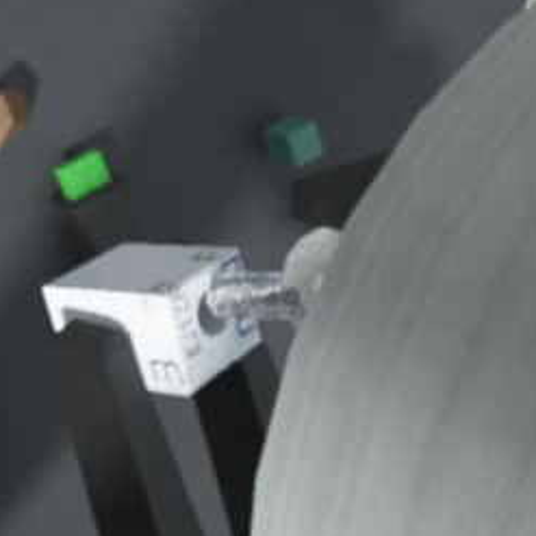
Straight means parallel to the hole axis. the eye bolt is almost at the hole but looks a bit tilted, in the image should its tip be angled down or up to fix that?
its tip should be angled up.
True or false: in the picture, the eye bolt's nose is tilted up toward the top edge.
False
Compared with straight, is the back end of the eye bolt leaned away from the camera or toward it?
Away from the camera
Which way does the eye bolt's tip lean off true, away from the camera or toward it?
Toward
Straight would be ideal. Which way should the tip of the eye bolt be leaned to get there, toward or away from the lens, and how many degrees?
Away from the lens, 8.5°
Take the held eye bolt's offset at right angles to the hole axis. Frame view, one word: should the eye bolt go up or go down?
down
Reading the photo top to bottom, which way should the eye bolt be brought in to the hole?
Toward the bottom
